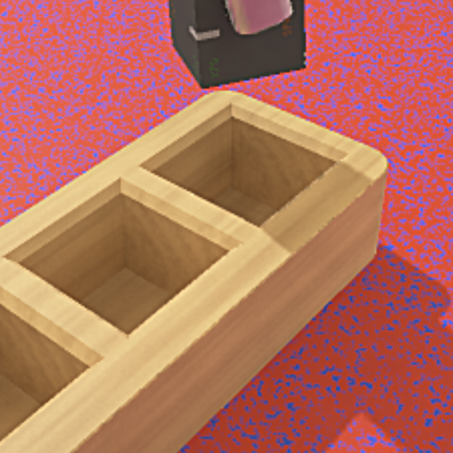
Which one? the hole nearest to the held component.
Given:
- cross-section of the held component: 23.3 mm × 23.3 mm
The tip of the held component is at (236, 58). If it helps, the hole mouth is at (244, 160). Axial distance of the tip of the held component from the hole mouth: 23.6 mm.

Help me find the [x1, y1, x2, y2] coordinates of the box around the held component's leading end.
[175, 30, 302, 89]
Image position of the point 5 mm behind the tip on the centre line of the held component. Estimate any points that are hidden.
(235, 37)
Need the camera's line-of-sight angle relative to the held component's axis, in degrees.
64°
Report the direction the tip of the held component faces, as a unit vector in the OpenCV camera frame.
[0.09, 0.87, 0.49]
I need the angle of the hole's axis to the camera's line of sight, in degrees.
54°
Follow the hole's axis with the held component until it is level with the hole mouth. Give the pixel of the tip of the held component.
(234, 145)
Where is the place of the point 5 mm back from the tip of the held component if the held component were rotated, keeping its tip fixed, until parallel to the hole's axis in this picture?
(237, 38)
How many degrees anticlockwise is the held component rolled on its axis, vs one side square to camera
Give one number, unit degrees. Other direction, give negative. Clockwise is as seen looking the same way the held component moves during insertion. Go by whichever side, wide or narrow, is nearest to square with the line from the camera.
17
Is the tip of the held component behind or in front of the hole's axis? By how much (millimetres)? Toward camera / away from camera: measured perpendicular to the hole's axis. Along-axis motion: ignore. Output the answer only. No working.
Behind, 5.6 mm
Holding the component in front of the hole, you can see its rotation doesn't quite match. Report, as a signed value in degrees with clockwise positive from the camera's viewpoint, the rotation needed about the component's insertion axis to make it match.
-34 degrees
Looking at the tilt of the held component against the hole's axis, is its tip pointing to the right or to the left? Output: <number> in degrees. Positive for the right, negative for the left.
4
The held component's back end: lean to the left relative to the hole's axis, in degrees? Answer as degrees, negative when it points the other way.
4
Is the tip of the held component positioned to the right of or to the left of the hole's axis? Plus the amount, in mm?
Left, 2.5 mm
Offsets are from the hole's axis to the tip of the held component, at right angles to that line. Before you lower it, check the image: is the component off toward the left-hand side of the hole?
Yes
